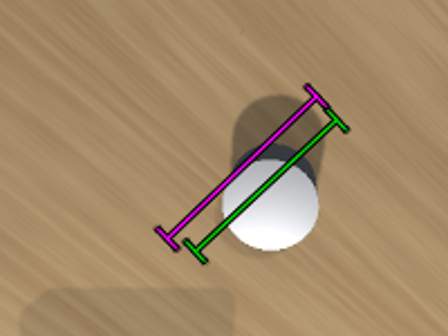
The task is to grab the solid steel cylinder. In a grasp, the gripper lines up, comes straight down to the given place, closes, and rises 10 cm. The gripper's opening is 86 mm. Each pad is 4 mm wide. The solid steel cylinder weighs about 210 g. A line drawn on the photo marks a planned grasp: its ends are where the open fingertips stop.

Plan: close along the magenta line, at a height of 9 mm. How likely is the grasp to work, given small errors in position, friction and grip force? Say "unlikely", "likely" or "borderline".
unlikely
